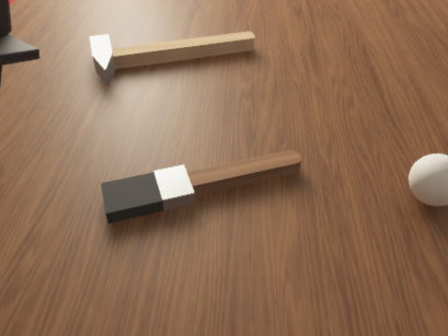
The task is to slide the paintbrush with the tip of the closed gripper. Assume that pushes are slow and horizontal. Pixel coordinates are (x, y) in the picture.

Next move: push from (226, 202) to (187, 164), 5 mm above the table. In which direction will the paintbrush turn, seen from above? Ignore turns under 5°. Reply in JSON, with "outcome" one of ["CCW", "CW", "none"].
{"outcome": "CCW"}
